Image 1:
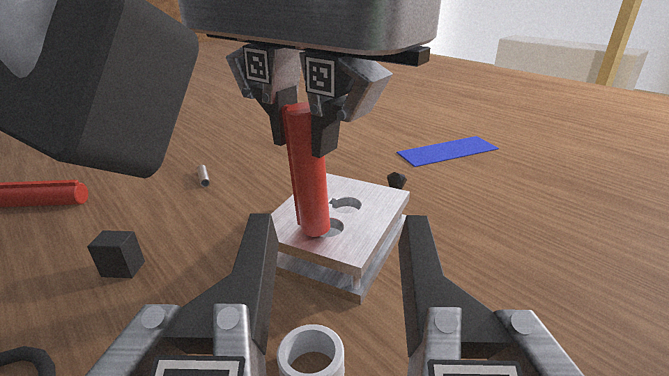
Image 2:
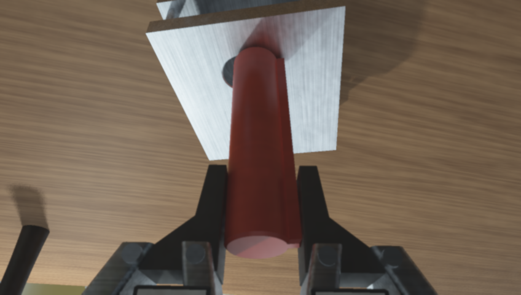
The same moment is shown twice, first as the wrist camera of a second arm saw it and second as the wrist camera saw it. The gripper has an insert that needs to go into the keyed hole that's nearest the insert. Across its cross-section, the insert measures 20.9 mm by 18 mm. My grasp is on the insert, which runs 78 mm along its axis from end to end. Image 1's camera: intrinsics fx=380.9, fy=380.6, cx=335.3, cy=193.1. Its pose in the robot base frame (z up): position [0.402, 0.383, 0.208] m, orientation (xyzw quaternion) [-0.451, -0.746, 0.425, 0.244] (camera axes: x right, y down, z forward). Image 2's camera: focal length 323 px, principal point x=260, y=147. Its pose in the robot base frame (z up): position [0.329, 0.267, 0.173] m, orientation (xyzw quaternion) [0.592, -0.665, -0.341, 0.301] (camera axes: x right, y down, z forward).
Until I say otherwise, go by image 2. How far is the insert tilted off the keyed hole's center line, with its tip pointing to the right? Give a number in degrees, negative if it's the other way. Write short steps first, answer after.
Tip at x=255, y=64
50 mm back along its center line: x=256, y=163
If it were straight, that would be at x=253, y=166
The difference has a component of 2.6 px to the right
At about 3.13 px/mm, that's 2.6 / 3.13 = 0.8 mm
Its rear end leans asin(0.8 / 50) = 1° that way, so its tip points to the left
=> -1

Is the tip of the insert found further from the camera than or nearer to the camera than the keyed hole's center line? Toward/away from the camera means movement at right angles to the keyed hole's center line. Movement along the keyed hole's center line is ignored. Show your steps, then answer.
Image 2: tip at x=255, y=64, keyed hole at x=245, y=74
Image 1: tip at x=315, y=228, keyed hole at x=327, y=226
Let g be the gap along the axis, d the offset away from image 2's camera, and s the offset to the right in image 2
s ≈ 4.1 mm
In image 2 it looks -4.2 mm out along the axis: 0.66 g + 0.75 d - 0.02 s = -4.2
In image 1 it looks -7.2 mm across the axis (right is positive): 0.65 d - 0.76 s = -7.2
Solving: g = 0.9 mm, d = -6.3 mm
=> Nearer

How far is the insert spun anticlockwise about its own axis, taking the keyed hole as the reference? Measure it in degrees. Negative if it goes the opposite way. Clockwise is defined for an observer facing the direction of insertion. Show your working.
Across its tip, its midline runs from x=232, y=66 to x=278, y=61
Matched to the keyed hole, that would run from x=233, y=67 to x=278, y=61
So it's rolled about 2° clockwise
=> -2

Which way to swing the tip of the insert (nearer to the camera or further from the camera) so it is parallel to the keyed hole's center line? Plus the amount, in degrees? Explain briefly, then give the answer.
If it were straight, the insert would be seen about 40° from end-on
It's seen about 37° from end-on
Its rear end leans 40 - 37 = 3° nearer to the camera, so its tip points further from the camera
=> Nearer, 3°

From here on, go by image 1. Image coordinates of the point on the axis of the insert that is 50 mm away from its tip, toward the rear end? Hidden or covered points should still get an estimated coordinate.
x=308, y=155

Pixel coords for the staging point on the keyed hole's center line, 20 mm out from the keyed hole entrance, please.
x=326, y=199

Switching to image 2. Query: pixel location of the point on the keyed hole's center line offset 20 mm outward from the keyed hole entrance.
x=244, y=108

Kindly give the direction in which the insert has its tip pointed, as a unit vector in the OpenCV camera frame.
[-0.02, -0.79, 0.62]

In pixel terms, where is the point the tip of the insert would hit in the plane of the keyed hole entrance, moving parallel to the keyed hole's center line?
x=255, y=63

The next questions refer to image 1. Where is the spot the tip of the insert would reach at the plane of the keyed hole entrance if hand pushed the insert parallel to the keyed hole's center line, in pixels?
x=315, y=229

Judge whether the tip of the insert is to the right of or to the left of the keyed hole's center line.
Left

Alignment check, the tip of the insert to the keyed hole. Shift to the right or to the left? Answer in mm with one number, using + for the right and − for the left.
7.2

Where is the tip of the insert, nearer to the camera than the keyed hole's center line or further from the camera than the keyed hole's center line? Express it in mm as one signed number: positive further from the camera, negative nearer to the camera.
-2.0

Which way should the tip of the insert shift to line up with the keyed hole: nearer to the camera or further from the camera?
Further

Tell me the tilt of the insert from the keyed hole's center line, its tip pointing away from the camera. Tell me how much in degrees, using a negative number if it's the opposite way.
1

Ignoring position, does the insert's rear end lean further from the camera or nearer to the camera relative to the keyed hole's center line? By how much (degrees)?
Nearer, 1°
